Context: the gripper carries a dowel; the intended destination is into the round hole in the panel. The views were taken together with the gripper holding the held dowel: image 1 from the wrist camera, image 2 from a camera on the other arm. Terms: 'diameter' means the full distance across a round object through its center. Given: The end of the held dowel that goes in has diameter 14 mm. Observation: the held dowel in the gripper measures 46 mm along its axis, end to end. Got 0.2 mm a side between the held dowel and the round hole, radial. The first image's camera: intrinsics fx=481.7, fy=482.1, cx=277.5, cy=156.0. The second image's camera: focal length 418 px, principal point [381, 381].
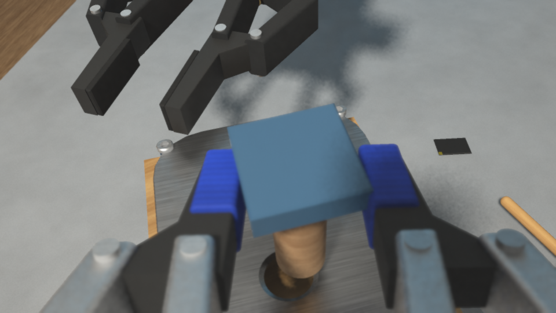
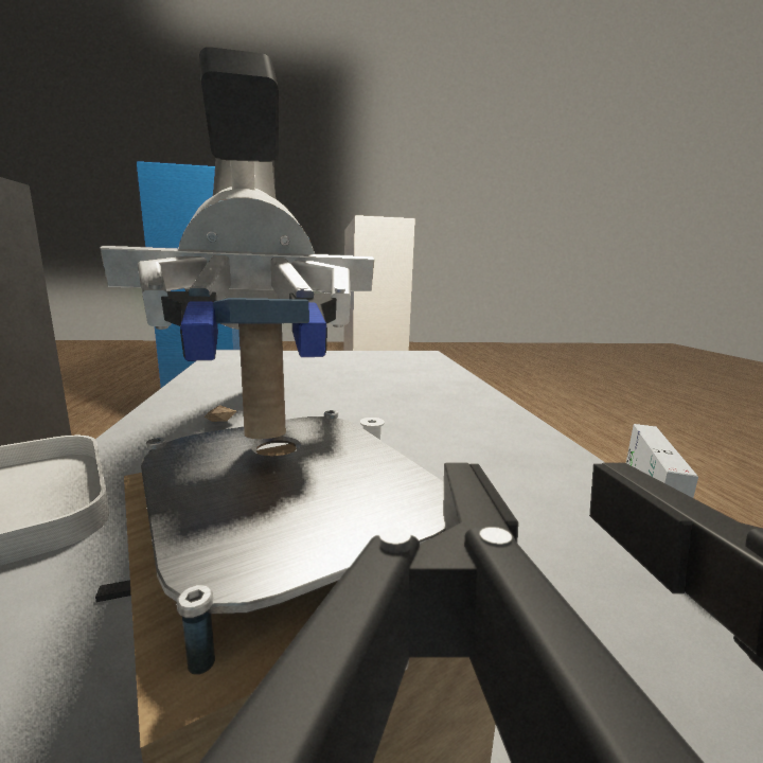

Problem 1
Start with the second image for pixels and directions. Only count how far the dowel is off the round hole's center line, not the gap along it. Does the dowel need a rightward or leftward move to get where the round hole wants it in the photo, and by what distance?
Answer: Rightward, 3.6 mm

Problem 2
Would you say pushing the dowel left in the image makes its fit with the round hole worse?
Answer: Yes

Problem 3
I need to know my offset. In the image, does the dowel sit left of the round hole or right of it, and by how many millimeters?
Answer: Left of it, 3.6 mm

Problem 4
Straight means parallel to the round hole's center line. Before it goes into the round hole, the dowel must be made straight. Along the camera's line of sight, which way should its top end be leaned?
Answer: Toward the camera

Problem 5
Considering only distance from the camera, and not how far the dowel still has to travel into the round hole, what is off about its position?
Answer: It is too close to the camera
